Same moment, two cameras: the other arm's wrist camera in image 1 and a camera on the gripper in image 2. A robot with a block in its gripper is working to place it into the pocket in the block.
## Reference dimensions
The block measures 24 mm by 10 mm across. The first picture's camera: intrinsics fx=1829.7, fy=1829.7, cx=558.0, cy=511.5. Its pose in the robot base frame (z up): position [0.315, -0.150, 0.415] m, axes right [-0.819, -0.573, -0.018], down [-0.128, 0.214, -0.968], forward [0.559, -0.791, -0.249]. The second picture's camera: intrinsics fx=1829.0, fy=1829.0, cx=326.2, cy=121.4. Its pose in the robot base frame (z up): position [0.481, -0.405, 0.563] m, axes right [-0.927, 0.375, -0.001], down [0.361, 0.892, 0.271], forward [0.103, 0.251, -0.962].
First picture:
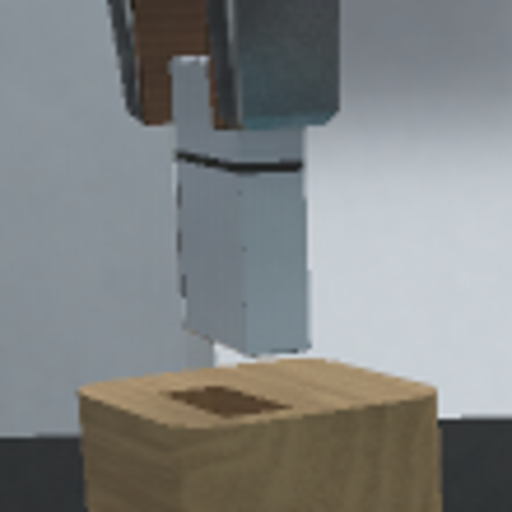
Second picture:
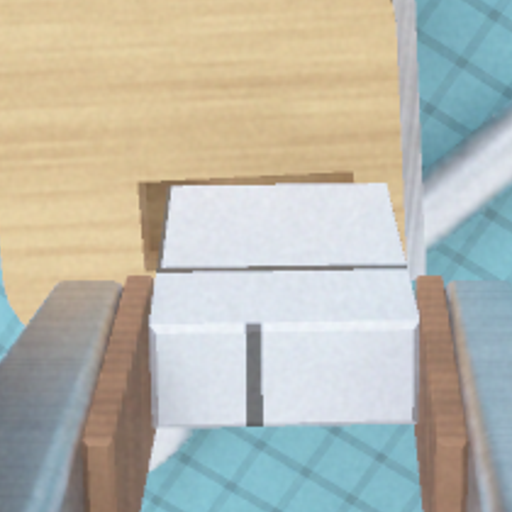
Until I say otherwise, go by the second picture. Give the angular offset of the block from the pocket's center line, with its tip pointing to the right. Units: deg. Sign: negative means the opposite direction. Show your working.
Tip at x=277, y=226
30 mm back along its center line: x=283, y=328
If it were straight, that would be at x=268, y=329
The difference has a component of 14.1 px to the right
At about 10.54 px/mm, that's 14.1 / 10.54 = 1.3 mm
Its back end leans asin(1.3 / 30) = 2° that way, so its tip points to the left
So: -2
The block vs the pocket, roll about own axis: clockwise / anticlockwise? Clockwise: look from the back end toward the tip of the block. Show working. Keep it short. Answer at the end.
Across its tip, its midline runs from x=174, y=227 to x=379, y=224
Matched to the pocket, that would run from x=174, y=232 to x=379, y=219
So it's rolled about 3° clockwise
So: Clockwise
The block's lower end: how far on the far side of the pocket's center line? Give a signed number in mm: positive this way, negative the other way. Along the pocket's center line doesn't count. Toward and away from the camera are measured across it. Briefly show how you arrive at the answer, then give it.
The second picture: tip at x=277, y=226, pocket at x=248, y=221
The first picture: tip at x=246, y=341, pocket at x=223, y=401
Let g be the gap along the axis, d the offset away from the second picture's camera, and s the offset to the right in the second picture
s ≈ 3.3 mm
In the second picture it looks 0.0 mm out along the axis: 0.33 g + 0.95 d - 0.02 s = 0.0
In the first picture it looks 8.7 mm out along the axis: 0.98 g - 0.05 d - 0.18 s = 8.7
Solving: g = 9.3 mm, d = -3.2 mm
So: -3.2
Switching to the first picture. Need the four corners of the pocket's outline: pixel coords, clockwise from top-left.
x=156, y=394, x=220, y=385, x=294, y=408, x=227, y=418
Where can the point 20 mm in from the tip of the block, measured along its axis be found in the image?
x=240, y=208
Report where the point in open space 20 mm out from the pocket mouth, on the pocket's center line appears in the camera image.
x=215, y=269
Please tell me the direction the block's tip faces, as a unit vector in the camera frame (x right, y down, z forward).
[-0.01, 0.96, 0.28]
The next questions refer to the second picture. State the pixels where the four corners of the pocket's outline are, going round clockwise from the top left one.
x=137, y=182, x=353, y=171, x=358, y=261, x=144, y=271
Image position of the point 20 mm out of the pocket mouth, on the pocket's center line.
x=240, y=283
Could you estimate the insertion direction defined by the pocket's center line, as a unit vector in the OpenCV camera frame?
[0.00, -0.27, 0.96]
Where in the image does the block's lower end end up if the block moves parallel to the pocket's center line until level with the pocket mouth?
x=279, y=199
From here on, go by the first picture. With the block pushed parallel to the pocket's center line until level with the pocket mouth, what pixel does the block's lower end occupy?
x=249, y=402
